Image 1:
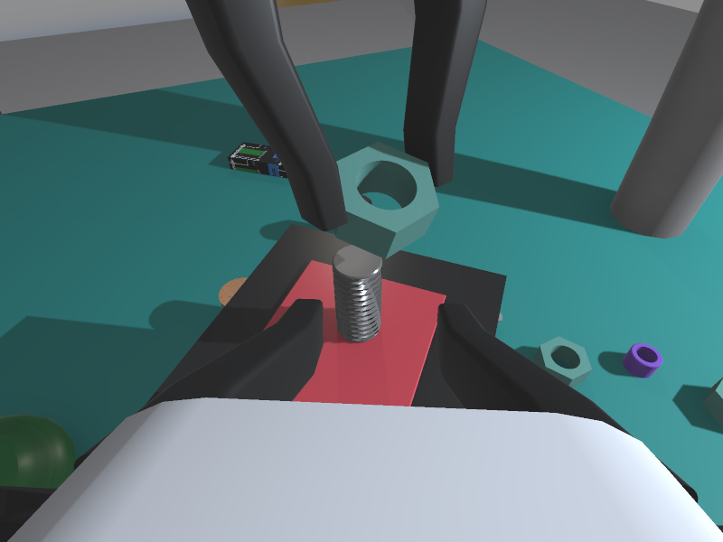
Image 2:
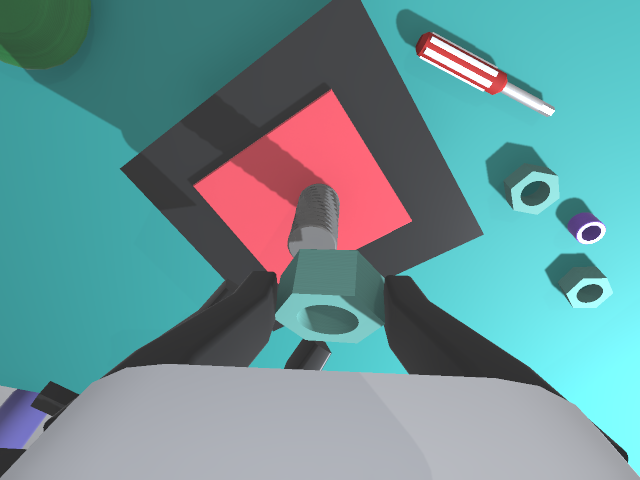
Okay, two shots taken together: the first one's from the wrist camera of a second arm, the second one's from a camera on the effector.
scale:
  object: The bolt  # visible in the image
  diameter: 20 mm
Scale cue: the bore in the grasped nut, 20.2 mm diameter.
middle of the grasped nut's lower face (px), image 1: (377, 214)
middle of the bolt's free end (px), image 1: (357, 259)
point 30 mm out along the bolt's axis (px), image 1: (355, 193)
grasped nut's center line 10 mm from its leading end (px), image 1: (382, 197)
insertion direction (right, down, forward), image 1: [0.01, 0.71, 0.70]
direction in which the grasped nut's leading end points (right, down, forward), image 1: [-0.15, 0.46, 0.88]
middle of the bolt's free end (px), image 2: (312, 246)
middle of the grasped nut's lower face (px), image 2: (332, 276)
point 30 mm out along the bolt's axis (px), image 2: (304, 295)
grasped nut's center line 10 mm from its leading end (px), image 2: (329, 301)
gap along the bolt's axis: 1.81 cm
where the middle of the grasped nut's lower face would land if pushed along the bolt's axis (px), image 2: (334, 249)
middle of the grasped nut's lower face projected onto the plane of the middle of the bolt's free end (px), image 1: (376, 252)
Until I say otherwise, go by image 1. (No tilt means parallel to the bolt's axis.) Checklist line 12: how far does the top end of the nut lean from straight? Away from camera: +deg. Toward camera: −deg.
-17.8°
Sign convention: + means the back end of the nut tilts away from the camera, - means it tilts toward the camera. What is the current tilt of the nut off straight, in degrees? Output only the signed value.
-17.8
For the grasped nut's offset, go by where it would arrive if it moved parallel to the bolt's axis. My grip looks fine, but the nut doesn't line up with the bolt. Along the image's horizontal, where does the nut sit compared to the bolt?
To the right of it.
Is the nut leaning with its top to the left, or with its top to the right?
Top to the right
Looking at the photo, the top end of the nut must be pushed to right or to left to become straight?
left
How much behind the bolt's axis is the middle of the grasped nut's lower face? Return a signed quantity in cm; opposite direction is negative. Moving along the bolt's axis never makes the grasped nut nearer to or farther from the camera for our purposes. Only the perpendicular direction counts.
+0.44
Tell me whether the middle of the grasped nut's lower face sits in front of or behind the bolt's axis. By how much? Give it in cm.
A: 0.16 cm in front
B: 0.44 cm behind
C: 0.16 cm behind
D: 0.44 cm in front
B
